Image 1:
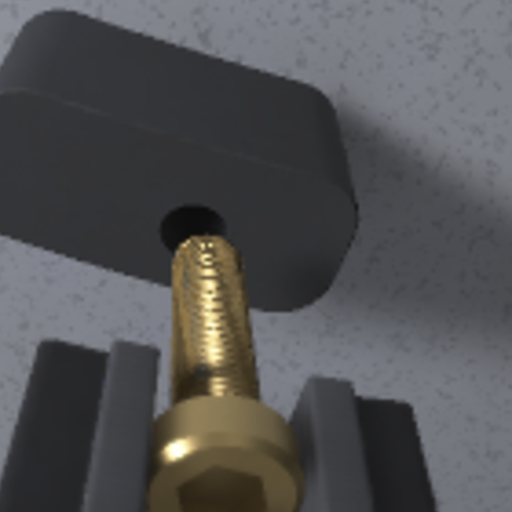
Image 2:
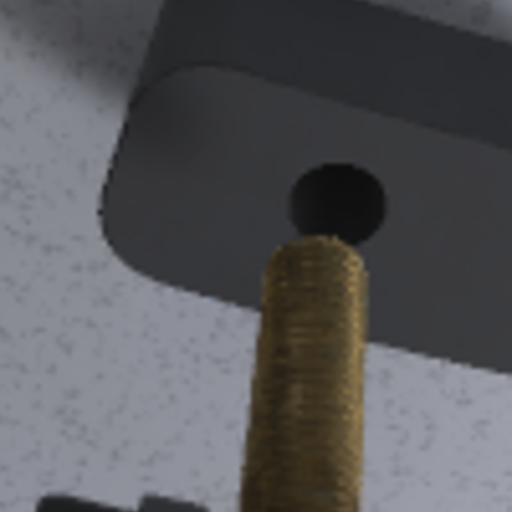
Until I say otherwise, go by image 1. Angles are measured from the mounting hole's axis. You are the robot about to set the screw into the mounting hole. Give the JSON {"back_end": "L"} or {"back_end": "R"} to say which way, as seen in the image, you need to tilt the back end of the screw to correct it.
{"back_end": "L"}
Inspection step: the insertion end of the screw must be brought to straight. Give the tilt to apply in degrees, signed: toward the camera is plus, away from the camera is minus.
9°
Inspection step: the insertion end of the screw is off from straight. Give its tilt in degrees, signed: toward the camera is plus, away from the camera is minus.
-9°
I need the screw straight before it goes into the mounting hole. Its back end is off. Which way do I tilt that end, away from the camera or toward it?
Away from the camera.
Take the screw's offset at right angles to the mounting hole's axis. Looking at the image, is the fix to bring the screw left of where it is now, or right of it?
The fix is to bring it left.
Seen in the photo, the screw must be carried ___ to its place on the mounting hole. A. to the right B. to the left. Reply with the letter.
B
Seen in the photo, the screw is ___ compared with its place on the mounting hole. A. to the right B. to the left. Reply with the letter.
A
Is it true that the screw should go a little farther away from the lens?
Yes
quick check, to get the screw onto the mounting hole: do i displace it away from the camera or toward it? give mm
away from the camera, 2 mm
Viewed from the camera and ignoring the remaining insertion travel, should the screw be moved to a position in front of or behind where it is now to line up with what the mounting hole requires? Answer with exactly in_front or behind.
behind
